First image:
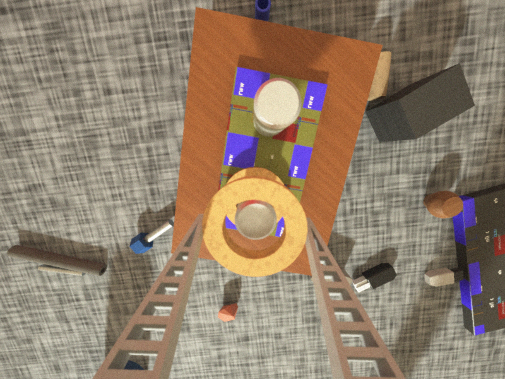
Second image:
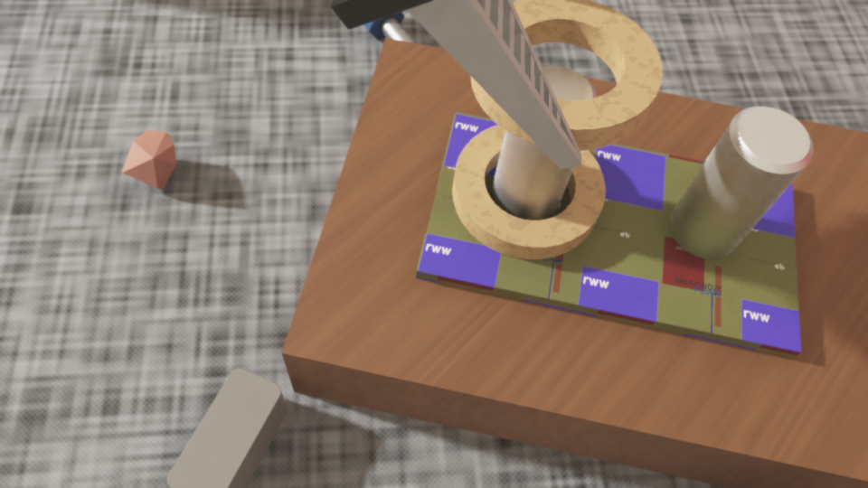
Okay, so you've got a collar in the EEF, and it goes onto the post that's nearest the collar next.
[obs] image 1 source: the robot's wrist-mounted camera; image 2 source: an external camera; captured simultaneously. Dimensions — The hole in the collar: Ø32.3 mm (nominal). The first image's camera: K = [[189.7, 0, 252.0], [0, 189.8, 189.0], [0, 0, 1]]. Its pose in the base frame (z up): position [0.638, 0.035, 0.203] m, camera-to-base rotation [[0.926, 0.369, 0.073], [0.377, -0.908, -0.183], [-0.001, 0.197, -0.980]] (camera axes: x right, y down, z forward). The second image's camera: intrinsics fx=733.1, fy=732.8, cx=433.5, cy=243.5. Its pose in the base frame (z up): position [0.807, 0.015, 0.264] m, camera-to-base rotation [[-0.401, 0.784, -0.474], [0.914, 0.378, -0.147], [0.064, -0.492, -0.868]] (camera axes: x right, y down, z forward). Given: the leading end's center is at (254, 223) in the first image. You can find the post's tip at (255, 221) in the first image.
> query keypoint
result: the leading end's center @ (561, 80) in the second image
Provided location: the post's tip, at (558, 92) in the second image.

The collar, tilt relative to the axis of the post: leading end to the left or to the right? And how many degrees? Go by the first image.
Right, 3.1 deg
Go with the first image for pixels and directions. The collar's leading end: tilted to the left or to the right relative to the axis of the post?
Right
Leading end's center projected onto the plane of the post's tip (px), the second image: (558, 90)
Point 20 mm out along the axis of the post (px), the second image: (573, 42)
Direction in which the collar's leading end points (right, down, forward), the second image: [-0.05, 0.54, 0.84]
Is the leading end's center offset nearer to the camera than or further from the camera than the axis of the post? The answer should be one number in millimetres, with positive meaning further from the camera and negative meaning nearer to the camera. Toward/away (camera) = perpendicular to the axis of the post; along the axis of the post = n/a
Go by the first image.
-0.2
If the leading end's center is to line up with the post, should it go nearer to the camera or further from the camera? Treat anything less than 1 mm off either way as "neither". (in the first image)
neither
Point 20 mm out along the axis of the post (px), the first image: (256, 236)
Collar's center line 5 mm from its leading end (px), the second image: (565, 68)
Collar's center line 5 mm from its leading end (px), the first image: (254, 227)
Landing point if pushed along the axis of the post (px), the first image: (254, 220)
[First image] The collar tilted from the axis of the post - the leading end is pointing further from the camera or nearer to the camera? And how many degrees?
Nearer, 1.1 deg
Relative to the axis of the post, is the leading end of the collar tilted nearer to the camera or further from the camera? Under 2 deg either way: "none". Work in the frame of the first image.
none
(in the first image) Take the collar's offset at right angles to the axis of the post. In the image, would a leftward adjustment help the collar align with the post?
No
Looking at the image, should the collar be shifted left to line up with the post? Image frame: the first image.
No
